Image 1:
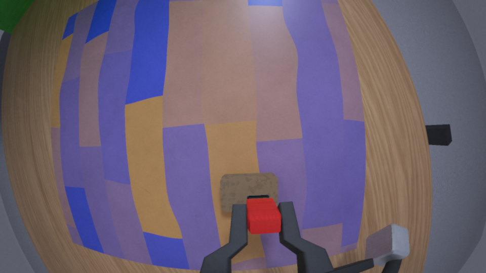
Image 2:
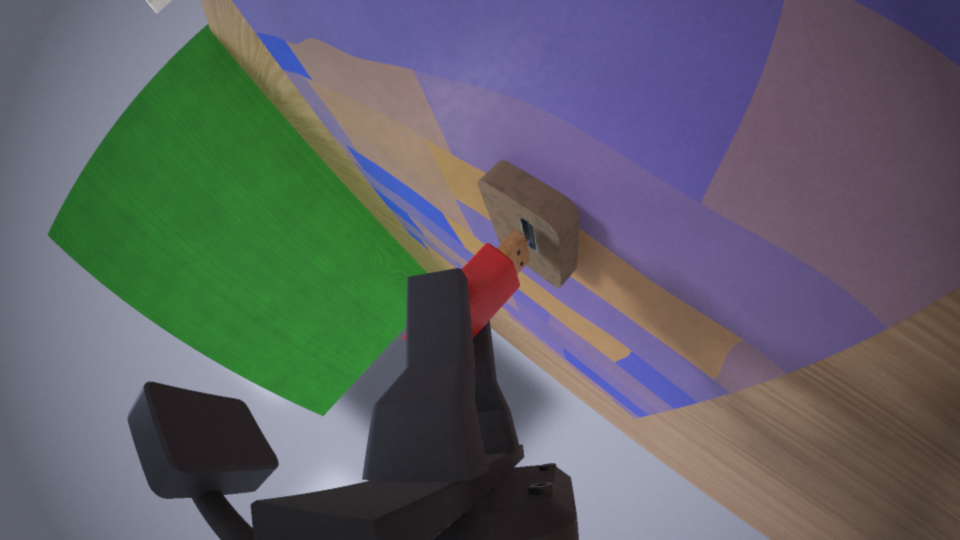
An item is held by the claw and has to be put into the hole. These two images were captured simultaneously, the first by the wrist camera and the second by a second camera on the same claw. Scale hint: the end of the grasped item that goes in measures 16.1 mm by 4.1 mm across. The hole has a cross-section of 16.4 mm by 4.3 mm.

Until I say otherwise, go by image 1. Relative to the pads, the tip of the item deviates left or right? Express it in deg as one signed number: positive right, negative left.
0

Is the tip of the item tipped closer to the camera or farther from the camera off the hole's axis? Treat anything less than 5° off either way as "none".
none

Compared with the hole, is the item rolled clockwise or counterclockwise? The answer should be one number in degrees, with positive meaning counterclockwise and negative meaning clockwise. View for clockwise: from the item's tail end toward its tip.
0

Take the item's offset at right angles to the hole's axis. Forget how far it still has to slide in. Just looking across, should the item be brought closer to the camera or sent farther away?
closer

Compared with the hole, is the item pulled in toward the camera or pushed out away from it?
Pushed out
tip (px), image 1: (258, 200)
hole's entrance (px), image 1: (258, 198)
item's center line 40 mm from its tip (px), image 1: (265, 226)
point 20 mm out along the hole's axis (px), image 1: (260, 208)
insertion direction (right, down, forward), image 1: [0.00, -0.01, 1.00]
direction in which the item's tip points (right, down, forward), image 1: [0.00, -0.01, 1.00]
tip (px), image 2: (523, 245)
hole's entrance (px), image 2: (528, 235)
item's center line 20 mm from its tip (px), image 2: (474, 298)
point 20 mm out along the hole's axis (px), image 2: (481, 287)
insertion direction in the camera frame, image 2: [0.67, -0.72, 0.16]
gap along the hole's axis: 3.5 mm
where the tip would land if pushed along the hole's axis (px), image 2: (531, 236)
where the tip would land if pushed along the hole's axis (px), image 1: (258, 199)
